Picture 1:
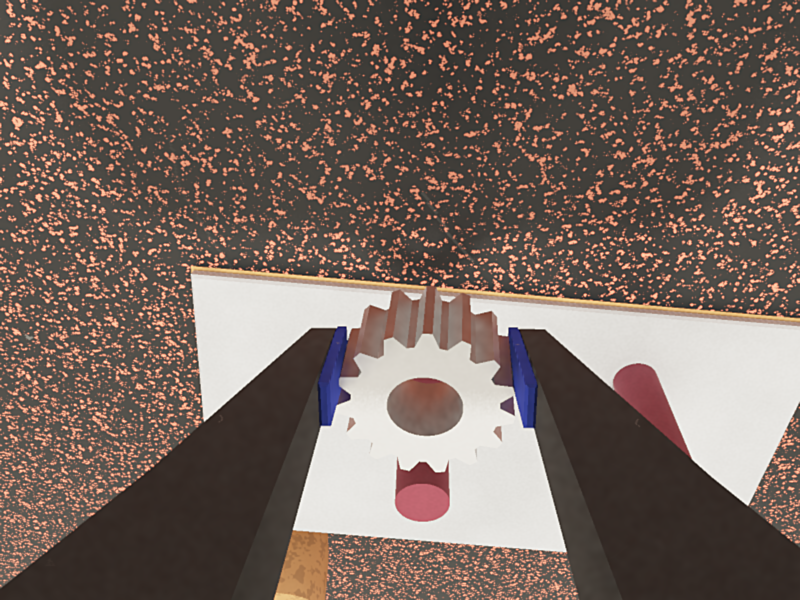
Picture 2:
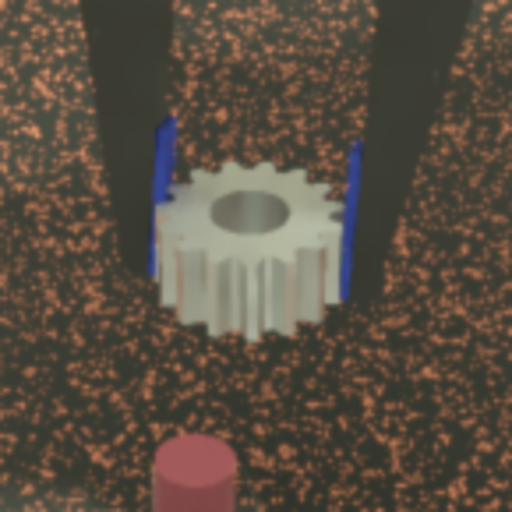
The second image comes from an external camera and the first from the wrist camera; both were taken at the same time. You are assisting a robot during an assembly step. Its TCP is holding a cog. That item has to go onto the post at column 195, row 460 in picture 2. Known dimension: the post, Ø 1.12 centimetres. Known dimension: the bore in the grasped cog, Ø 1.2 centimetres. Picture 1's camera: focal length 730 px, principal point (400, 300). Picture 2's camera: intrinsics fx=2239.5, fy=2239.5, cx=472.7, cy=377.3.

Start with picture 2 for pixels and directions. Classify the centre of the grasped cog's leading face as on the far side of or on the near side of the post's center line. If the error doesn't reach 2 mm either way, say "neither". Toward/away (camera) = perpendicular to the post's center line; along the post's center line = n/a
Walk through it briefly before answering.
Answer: Picture 2: leading end at (250, 284), post at (195, 460)
Picture 1: leading end at (428, 356), post at (422, 503)
Let g be the gap along the axis, d the offset away from picture 2's camera, and s the offset to the right in picture 2
s ≈ 7.0 mm
In picture 2 it looks 26.7 mm out along the axis: 0.76 g + 0.65 d - 0.01 s = 26.7
In picture 1 it looks -24.1 mm out along the axis: 0.75 g - 0.66 d - 0.11 s = -24.1
Solving: g = 2.5 mm, d = 38.2 mm
Final answer: far side
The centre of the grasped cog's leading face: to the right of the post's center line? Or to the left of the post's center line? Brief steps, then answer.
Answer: Leading end at (250, 284), post at (195, 460)
Gap along the axis ≈ 2.4 mm
Pushed straight on, it lands at (250, 297)
Its miss has a component of 48.6 px right
Scale that way ≈ 6.92 px/mm
Offset = 48.6 / 6.92 = 7.0 mm
Final answer: right
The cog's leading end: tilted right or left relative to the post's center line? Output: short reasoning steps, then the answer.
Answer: Leading end at (250, 284)
10 mm back along its center line: (250, 230)
If it were straight, that would be at (253, 230)
The difference has a component of 2.9 px left
At about 6.76 px/mm, that's 2.9 / 6.76 = 0.4 mm
Its rear end leans asin(0.4 / 10) = 2° that way, so its leading end points right
Final answer: right
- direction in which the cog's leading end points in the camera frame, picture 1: [0.08, -0.54, 0.84]
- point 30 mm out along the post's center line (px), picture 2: (200, 285)
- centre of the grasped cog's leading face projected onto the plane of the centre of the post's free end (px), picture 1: (428, 347)
